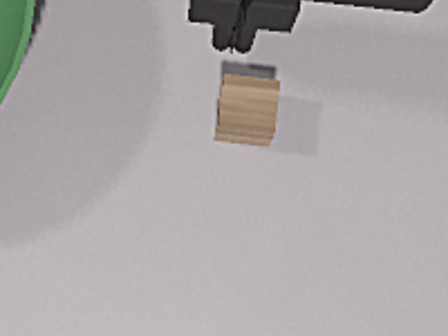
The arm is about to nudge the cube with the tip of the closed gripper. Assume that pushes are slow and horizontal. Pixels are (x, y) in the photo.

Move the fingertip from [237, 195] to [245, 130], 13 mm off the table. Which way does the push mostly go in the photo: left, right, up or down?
up

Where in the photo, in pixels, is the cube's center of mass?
[246, 111]

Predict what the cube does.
It slides along with almost no turn.
